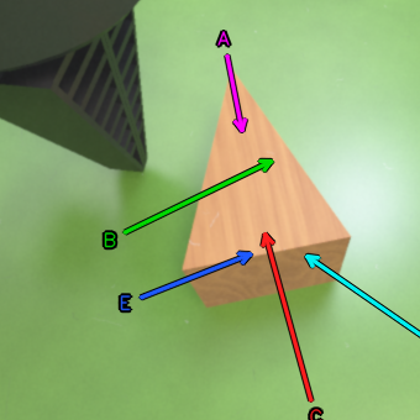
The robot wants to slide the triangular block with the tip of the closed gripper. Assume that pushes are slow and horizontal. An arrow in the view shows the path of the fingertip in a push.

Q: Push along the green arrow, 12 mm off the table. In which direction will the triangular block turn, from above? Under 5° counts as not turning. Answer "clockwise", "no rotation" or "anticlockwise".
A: clockwise
